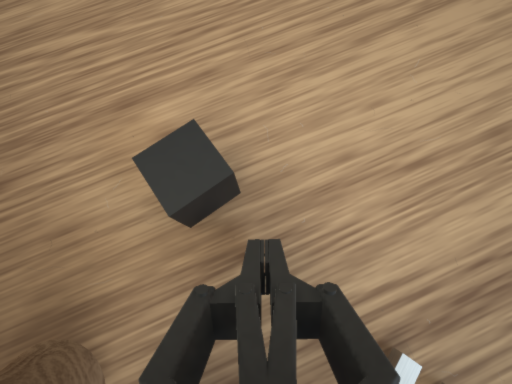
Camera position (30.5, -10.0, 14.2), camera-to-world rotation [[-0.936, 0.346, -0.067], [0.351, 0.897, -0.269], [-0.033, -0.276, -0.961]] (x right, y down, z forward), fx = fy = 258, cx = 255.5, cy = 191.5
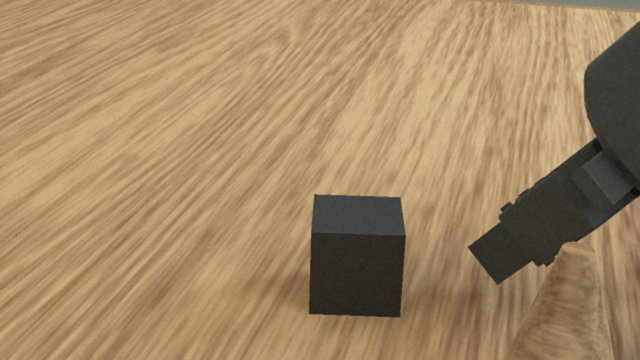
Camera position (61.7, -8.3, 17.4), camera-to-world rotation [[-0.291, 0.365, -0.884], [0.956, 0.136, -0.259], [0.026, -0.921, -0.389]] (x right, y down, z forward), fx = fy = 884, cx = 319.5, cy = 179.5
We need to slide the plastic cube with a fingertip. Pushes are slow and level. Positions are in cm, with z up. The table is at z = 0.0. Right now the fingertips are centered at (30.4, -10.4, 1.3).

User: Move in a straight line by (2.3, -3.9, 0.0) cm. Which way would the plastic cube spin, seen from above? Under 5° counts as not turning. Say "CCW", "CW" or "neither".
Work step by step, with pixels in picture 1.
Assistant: The push goes from (264, 255) to (195, 198).
In picture 1, it goes mostly left.
The center of mass is at (192, 177).
The push's line passes below the center of mass.
Pushing left, below the center of mass, turns it clockwise.
Answer: CW
